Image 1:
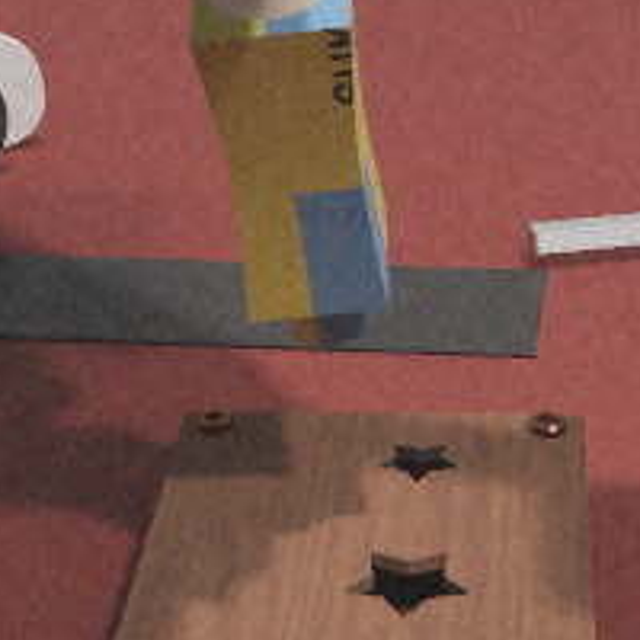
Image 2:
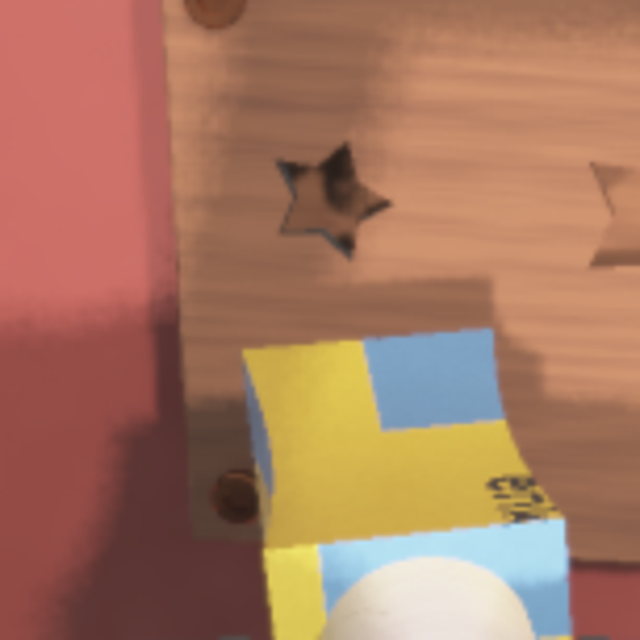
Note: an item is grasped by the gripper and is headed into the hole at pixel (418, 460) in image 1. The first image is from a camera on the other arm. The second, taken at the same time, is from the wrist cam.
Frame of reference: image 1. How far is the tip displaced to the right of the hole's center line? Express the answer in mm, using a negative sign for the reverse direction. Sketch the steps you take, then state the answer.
Tip at (330, 331), hole at (418, 460)
Gap along the axis ≈ 24.7 mm
Pushed straight in, it lands at (337, 488)
Its miss has a component of 81.6 px to the left
Scale that way ≈ 6.79 px/mm
Offset = 81.6 / 6.79 = 12.0 mm
=> -12.0
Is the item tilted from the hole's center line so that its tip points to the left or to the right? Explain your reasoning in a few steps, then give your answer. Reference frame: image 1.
Tip at (330, 331)
30 mm back along its center line: (299, 147)
If it were straight, that would be at (321, 113)
The difference has a component of 22.0 px to the left
At about 7.91 px/mm, that's 22.0 / 7.91 = 2.8 mm
Its rear end leans asin(2.8 / 30) = 5° that way, so its tip points to the right
=> Right
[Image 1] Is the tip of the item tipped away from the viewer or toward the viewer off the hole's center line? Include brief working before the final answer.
If it were straight, the item would be seen about 65° from end-on
It's seen about 49° from end-on
Its rear end leans 65 - 49 = 16° toward the viewer, so its tip points away from the viewer
=> Away
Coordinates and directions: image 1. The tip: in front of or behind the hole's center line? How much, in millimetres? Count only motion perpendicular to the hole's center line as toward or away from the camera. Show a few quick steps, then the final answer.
Image 1: tip at (330, 331), hole at (418, 460)
Image 2: tip at (366, 387), hole at (329, 200)
Let g be the gap along the axis, d the offset away from image 1's camera, and s the offset to the right in image 1
s ≈ -12.0 mm
In image 1 it looks 17.8 mm out along the axis: 0.88 g + 0.48 d + 0.01 s = 17.8
In image 2 it looks 14.0 mm across the axis (down is positive): -0.66 d - 0.75 s = 14.0
Solving: g = 24.5 mm, d = -7.6 mm
=> In front, 7.6 mm
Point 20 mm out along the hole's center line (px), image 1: (417, 336)
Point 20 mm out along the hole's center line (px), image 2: (281, 248)
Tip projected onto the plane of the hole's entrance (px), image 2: (416, 316)
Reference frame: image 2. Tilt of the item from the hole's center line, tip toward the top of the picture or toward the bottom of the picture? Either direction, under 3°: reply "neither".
Up
